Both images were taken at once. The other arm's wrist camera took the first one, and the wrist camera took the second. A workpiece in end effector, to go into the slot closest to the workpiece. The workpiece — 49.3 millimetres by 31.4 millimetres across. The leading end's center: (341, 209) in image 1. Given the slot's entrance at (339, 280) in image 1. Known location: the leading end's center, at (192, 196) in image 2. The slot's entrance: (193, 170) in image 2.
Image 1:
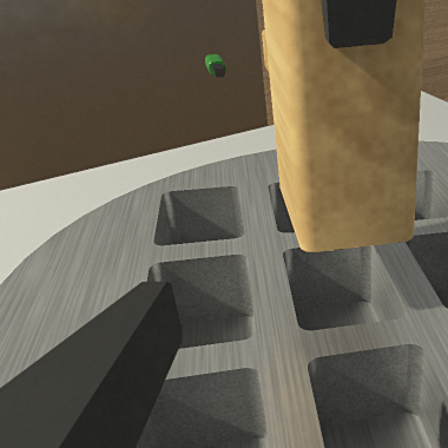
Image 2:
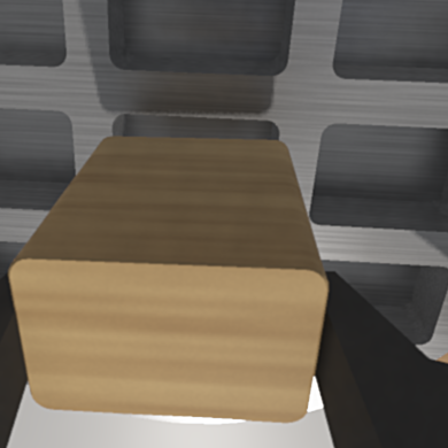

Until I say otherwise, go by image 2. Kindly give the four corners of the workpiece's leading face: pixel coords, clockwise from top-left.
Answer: (97, 135), (290, 140), (278, 251), (106, 245)
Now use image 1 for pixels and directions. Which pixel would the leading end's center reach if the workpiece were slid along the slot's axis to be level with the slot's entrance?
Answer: (343, 281)
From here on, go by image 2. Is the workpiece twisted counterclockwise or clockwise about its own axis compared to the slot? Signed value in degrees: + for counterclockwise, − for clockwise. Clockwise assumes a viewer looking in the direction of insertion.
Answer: 1.4
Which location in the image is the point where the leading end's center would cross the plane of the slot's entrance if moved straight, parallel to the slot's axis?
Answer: (197, 166)
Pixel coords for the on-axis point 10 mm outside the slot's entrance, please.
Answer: (191, 181)
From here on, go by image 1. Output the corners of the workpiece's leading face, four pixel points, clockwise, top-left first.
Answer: (278, 184), (371, 175), (417, 240), (302, 254)
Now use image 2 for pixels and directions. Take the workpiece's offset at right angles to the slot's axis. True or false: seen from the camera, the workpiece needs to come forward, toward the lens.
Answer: False
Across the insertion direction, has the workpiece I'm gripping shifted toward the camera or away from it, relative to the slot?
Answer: It has shifted toward the camera.
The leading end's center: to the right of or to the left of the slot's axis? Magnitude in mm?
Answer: right, 0.8 mm
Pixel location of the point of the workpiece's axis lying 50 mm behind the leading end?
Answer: (176, 290)
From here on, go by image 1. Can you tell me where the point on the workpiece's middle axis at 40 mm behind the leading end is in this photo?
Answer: (337, 67)
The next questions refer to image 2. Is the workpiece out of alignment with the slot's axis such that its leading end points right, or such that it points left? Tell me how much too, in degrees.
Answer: right, 0.3 degrees
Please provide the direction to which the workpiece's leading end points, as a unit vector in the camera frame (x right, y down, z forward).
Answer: [0.08, -0.52, 0.85]
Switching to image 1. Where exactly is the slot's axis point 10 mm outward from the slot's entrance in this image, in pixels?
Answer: (338, 253)
